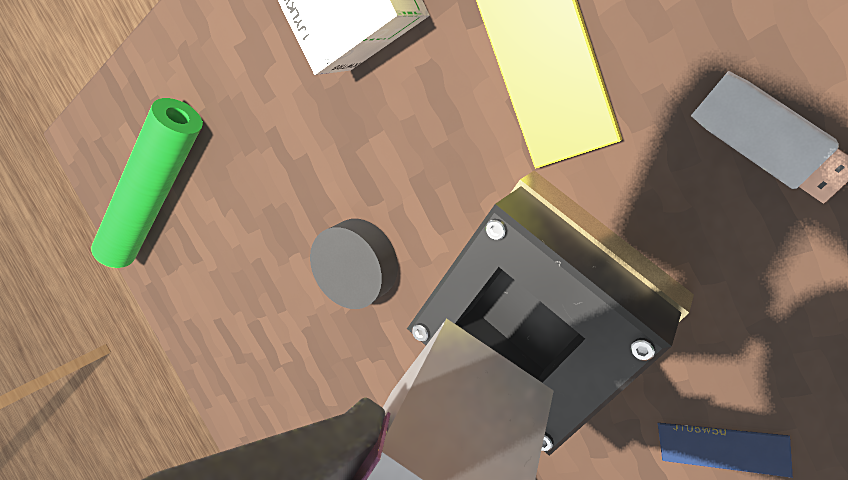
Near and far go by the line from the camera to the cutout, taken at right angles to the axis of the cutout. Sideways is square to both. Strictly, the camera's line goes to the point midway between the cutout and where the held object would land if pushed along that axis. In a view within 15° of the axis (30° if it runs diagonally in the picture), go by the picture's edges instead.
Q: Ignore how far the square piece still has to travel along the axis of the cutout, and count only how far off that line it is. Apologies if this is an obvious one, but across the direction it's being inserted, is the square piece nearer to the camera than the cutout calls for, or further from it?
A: nearer
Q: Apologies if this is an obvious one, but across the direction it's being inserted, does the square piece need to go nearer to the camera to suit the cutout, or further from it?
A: further
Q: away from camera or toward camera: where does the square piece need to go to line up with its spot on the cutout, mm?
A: away from camera, 2 mm
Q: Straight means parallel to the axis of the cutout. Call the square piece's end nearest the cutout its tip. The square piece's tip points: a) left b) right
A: a
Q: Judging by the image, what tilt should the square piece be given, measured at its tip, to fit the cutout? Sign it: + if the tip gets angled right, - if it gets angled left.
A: 12°
